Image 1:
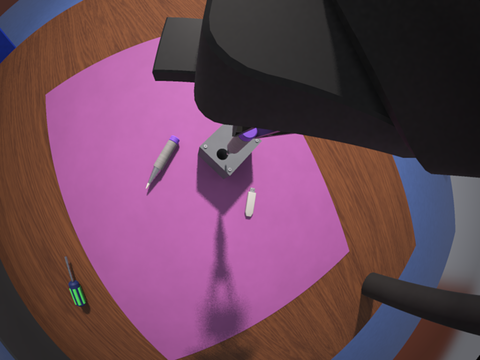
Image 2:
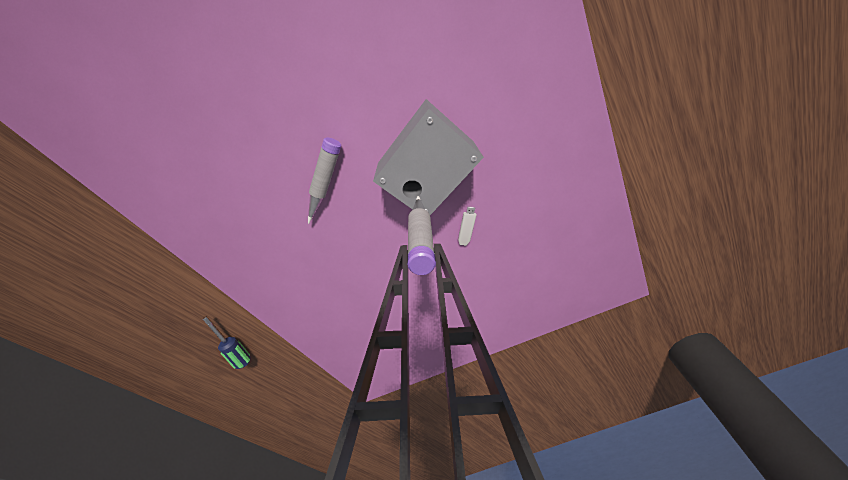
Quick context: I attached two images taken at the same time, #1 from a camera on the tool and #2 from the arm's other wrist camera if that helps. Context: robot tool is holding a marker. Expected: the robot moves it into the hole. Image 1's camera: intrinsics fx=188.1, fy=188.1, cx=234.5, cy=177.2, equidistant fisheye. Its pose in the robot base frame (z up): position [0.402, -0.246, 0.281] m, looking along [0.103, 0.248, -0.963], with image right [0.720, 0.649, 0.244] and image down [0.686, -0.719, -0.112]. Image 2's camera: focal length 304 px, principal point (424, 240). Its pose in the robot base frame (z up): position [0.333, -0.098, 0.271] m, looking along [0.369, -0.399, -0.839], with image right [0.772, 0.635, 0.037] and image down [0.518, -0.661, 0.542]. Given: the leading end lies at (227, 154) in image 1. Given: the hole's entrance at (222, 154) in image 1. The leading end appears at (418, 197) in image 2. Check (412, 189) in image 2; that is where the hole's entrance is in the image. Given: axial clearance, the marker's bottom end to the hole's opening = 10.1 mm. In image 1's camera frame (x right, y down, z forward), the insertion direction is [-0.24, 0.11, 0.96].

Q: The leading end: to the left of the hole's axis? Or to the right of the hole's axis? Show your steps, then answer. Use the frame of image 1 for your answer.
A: Leading end at (227, 154), hole at (222, 154)
Gap along the axis ≈ 10.1 mm
Pushed straight in, it lands at (225, 156)
Its miss has a component of 3.3 px right
Scale that way ≈ 0.75 px/mm
Offset = 3.3 / 0.75 = 4.4 mm
Answer: Right

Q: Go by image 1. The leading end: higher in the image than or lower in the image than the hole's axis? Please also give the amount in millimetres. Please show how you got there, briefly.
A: Leading end at (227, 154), hole at (222, 154)
Gap along the axis ≈ 10.1 mm
Pushed straight in, it lands at (225, 156)
Its miss has a component of 1.6 px toward the bottom of the picture
Scale that way ≈ 0.74 px/mm
Offset = 1.6 / 0.74 = 2.2 mm
Answer: Lower, 2.2 mm
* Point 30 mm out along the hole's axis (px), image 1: (227, 148)
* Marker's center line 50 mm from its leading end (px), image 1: (237, 142)
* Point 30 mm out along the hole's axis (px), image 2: (412, 206)
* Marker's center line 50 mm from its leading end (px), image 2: (419, 230)
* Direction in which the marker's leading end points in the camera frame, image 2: [-0.04, -0.54, 0.84]
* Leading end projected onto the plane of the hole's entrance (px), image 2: (417, 191)
